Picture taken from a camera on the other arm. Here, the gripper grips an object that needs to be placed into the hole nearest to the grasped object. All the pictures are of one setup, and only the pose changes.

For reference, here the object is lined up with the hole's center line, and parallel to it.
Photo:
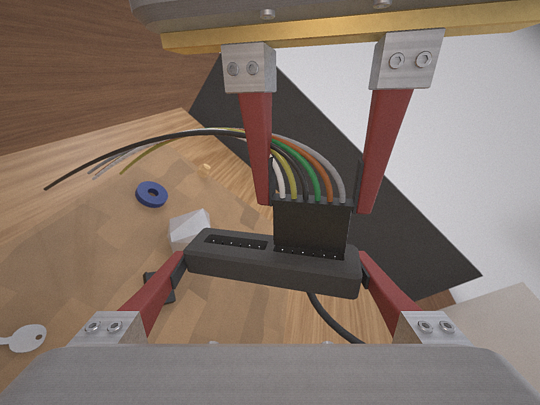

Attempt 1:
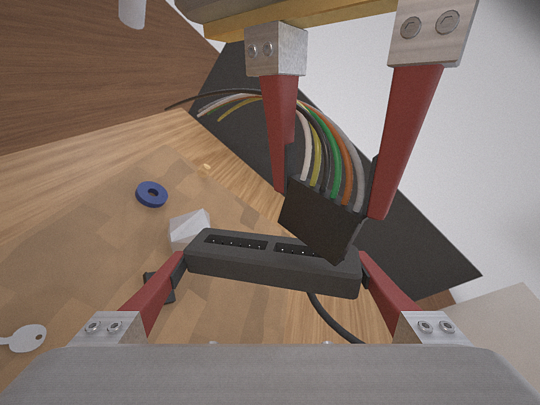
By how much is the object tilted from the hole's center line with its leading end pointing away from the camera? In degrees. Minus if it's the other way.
+1
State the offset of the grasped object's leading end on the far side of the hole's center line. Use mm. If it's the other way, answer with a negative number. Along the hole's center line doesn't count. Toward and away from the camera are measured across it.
-5.9
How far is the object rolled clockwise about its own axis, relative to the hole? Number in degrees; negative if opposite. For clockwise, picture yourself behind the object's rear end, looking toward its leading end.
+31
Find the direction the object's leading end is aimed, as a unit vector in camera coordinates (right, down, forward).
[-0.23, 0.83, 0.50]
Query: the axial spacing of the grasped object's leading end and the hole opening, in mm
11.7

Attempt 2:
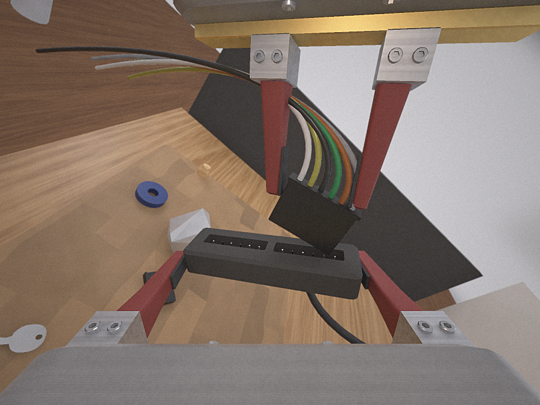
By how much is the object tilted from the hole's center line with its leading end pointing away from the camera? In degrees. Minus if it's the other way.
+1
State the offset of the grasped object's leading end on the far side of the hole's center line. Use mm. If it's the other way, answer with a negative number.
+3.0
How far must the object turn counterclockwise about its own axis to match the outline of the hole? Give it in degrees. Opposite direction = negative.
+5
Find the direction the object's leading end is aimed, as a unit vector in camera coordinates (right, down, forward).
[-0.40, 0.77, 0.49]
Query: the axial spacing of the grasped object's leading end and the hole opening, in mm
9.4
